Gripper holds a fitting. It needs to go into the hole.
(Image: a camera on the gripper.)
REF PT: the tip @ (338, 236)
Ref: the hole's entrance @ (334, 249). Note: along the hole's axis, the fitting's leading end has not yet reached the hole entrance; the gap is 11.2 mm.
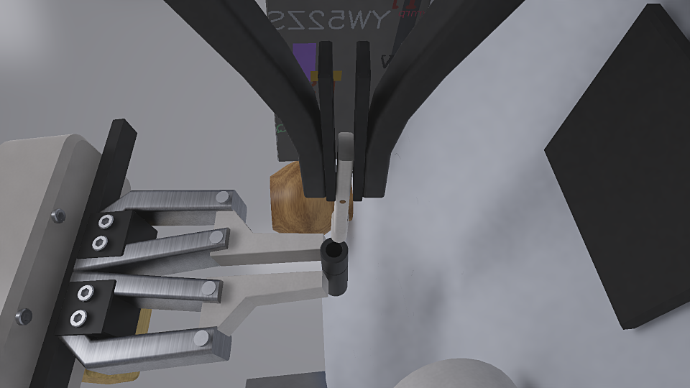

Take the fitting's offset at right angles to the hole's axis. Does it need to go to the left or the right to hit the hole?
left

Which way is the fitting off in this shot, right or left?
It's off to the right.

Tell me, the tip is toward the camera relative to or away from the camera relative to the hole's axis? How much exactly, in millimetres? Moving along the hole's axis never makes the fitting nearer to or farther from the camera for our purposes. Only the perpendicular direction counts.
Toward, 1 mm

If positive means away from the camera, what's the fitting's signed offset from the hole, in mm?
-1 mm
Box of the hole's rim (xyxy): [325, 242, 342, 257]
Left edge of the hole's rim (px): (325, 249)
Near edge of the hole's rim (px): (334, 257)
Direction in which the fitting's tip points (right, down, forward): [-0.04, 0.50, 0.87]
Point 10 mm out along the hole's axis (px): (333, 235)
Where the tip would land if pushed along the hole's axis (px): (339, 251)
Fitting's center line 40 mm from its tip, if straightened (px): (336, 153)
